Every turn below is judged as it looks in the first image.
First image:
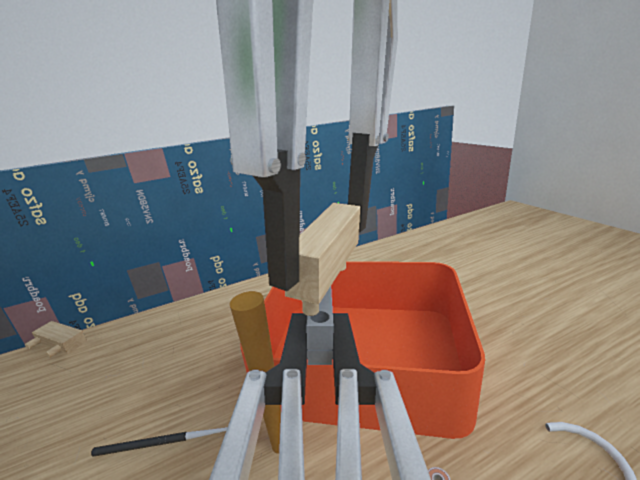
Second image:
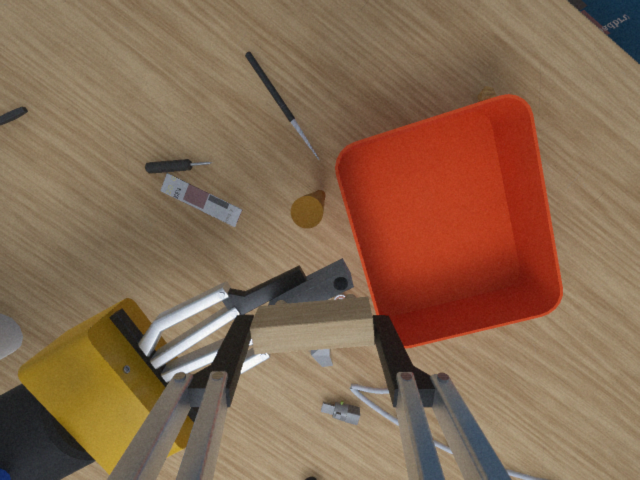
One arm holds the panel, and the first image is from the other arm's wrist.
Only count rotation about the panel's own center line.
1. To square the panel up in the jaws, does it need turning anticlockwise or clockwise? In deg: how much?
7.9° clockwise
